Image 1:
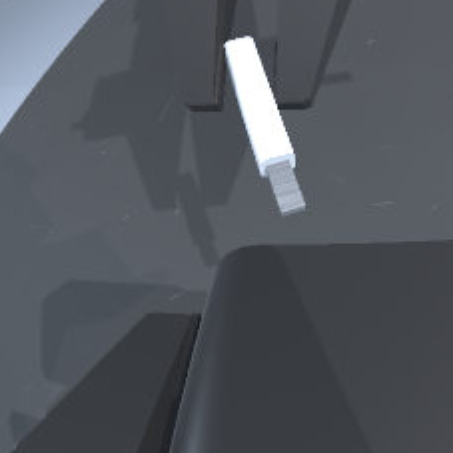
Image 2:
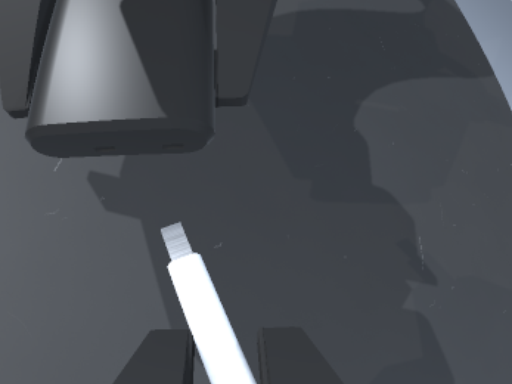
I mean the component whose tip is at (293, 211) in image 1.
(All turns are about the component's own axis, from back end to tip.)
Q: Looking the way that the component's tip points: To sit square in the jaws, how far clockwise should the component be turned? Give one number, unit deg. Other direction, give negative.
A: 5
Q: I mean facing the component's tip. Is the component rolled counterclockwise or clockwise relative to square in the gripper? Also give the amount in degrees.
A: clockwise, 5 degrees
